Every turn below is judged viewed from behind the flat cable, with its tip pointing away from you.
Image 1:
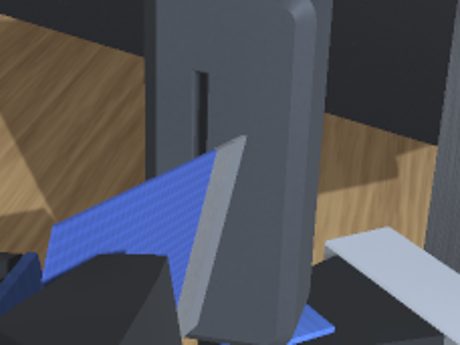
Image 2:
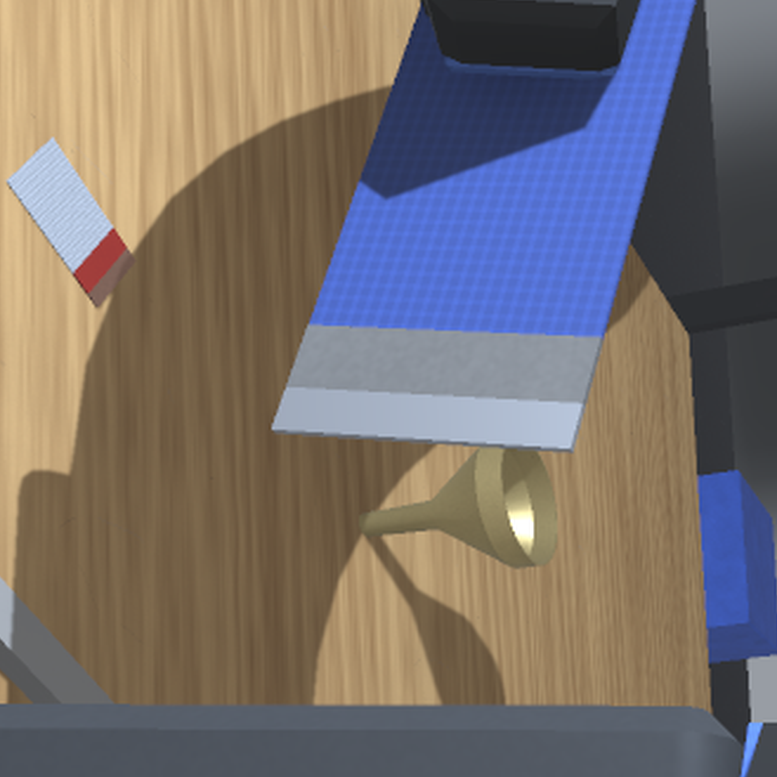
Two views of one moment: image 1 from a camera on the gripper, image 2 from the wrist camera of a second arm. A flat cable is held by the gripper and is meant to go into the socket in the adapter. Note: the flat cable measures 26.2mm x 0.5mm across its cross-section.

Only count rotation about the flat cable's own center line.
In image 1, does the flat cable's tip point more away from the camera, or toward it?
Away

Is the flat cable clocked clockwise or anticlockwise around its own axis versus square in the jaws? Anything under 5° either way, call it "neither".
Clockwise
